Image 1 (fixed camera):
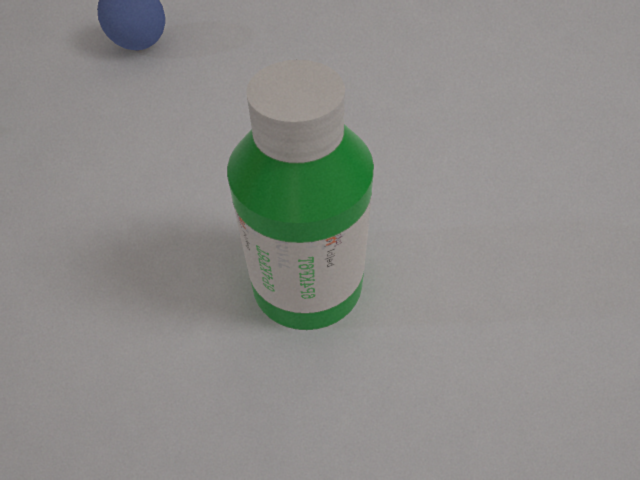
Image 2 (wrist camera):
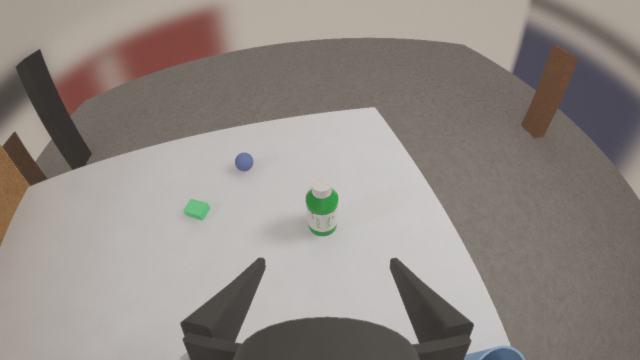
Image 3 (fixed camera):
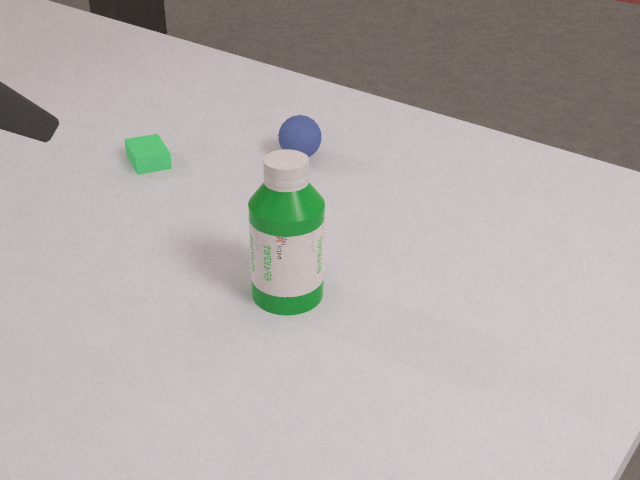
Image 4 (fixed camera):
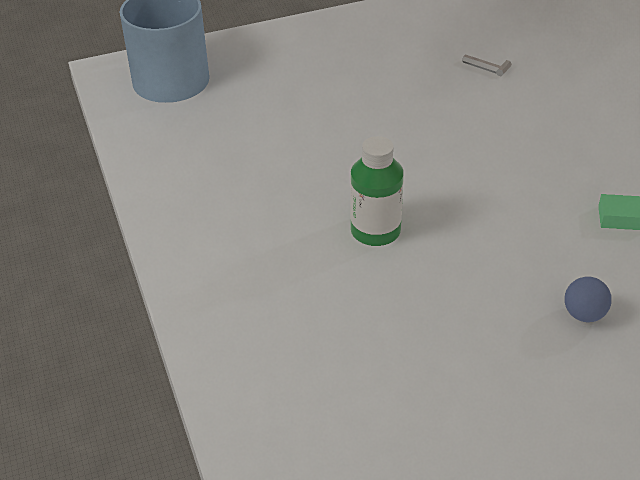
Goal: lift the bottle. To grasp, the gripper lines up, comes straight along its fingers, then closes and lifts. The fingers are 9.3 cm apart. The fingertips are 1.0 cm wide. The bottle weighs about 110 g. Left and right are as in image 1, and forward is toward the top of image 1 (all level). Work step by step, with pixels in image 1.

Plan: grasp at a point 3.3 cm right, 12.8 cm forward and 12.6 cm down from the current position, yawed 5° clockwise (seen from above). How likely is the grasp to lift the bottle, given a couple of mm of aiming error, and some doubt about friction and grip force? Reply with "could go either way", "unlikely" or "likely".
Open fingertips: [156, 200] and [405, 290]
Their height above the table: 5.5 cm
Way in: clear.
The fingers overlap it by 0.7 cm from their tips.
They meet a corner or a slope.
That's too steep for friction to hold.
Answer: unlikely
